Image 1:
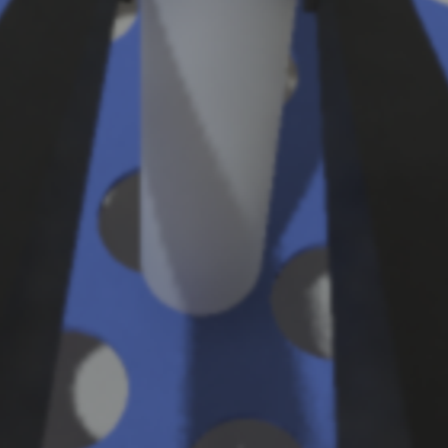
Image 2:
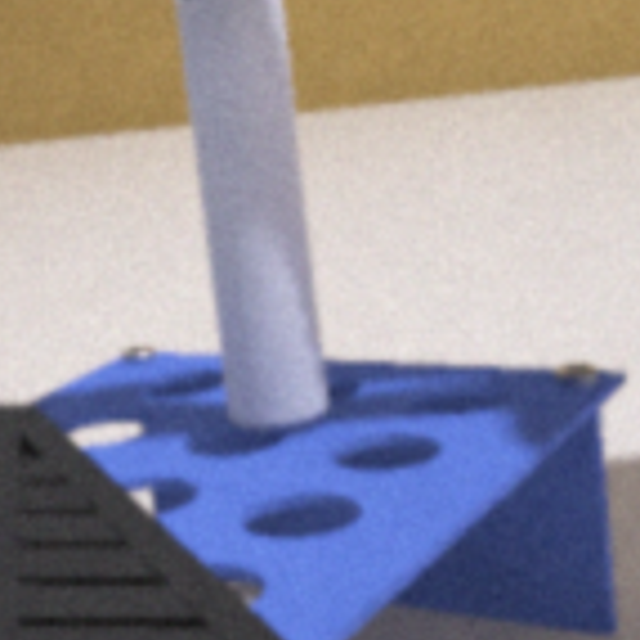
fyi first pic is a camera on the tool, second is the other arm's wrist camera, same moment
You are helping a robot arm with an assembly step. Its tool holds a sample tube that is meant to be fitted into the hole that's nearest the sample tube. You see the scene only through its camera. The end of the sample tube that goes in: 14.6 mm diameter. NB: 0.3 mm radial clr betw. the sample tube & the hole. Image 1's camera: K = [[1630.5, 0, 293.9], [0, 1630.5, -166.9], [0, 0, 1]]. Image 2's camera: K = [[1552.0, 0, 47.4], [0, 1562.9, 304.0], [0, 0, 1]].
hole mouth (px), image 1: (158, 217)
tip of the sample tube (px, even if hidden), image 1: (201, 260)
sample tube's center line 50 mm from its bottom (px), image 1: (215, 42)
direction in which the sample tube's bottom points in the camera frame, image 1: [-0.07, 0.63, 0.77]
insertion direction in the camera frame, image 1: [-0.07, 0.63, 0.77]
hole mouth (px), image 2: (234, 439)
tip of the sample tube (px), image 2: (278, 414)
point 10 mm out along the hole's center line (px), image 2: (226, 373)
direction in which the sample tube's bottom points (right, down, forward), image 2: [0.15, 0.97, 0.21]
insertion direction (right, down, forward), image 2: [0.15, 0.97, 0.21]
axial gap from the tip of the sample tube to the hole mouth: 0.0015 m
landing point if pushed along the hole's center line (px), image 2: (280, 424)
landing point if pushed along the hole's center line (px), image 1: (200, 265)
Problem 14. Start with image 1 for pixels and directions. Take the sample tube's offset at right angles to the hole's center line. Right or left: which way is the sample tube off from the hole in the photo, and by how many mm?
Right, 5.4 mm
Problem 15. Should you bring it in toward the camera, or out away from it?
Out away from it
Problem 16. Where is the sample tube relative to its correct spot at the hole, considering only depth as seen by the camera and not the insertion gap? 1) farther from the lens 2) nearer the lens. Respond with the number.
2
